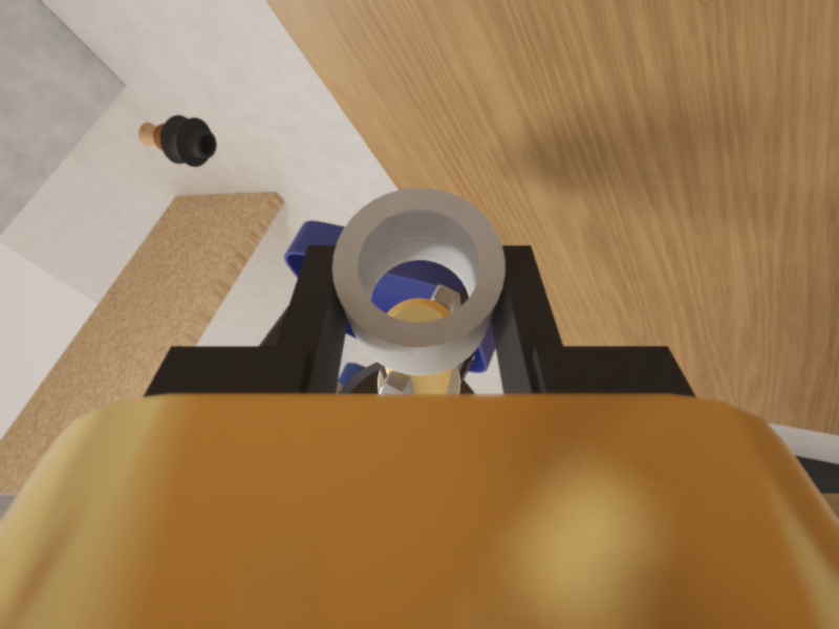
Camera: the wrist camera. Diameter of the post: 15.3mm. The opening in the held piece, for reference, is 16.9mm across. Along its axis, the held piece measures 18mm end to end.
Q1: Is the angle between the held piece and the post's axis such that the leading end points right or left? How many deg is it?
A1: 1° right

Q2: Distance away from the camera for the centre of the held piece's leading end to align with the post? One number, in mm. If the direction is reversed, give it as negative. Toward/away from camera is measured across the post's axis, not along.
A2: -1.7

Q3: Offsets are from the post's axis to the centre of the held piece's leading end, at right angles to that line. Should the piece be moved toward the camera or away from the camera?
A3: toward the camera

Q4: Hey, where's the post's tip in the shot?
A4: [418, 333]

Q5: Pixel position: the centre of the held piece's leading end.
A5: [420, 306]

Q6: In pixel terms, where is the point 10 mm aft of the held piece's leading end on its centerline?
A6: [419, 285]

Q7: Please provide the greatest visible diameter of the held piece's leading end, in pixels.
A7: 141

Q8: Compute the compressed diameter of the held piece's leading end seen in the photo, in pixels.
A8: 133

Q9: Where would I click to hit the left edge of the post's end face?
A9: [388, 333]

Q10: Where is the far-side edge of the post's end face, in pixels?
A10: [418, 304]

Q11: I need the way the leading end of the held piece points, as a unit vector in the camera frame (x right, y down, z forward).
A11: [0.01, 0.31, 0.95]

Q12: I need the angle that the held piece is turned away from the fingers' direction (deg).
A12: 54

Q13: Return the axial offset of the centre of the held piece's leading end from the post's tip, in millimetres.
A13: 11.0

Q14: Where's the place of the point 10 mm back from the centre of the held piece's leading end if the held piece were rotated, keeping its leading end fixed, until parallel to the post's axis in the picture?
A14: [420, 285]
